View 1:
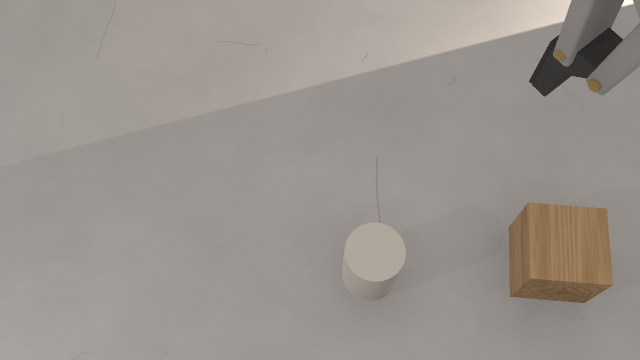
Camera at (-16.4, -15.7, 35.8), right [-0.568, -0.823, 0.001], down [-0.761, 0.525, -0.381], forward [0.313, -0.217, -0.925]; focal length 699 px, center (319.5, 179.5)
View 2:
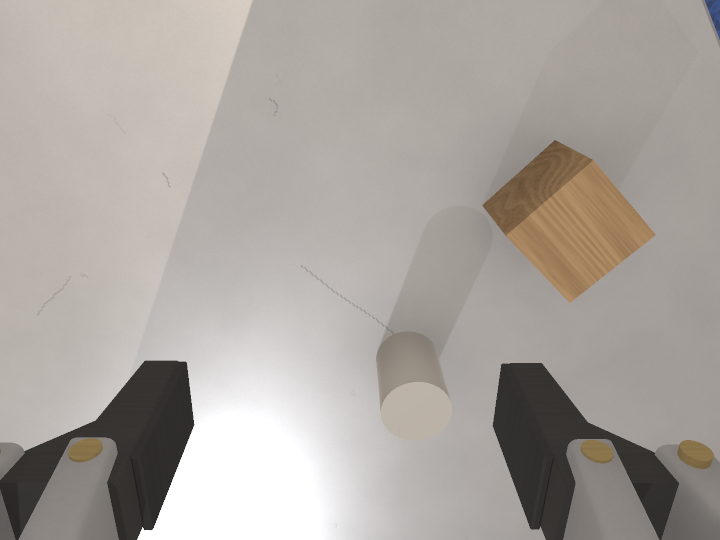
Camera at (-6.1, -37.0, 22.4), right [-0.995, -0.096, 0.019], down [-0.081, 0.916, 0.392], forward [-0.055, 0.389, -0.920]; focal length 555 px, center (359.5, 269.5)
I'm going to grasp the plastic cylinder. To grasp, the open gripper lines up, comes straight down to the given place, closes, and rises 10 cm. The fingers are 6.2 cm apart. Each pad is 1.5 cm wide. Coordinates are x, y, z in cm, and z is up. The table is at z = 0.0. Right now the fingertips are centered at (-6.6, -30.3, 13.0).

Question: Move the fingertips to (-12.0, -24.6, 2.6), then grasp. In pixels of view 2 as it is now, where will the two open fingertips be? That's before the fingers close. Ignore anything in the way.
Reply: (388, 366) and (535, 367)

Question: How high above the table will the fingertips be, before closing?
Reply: 2.6 cm

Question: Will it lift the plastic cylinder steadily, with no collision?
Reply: No.

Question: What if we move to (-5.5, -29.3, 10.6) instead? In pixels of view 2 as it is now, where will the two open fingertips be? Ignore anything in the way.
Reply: (171, 365) and (421, 366)

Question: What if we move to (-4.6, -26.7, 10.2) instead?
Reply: (144, 435) and (373, 436)

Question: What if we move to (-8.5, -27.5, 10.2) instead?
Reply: (289, 421) and (517, 422)

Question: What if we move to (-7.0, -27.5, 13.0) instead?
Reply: (208, 498) and (486, 498)

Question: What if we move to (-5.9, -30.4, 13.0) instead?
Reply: (154, 386) and (462, 388)

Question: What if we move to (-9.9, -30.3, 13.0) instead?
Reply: (351, 404) and (650, 405)
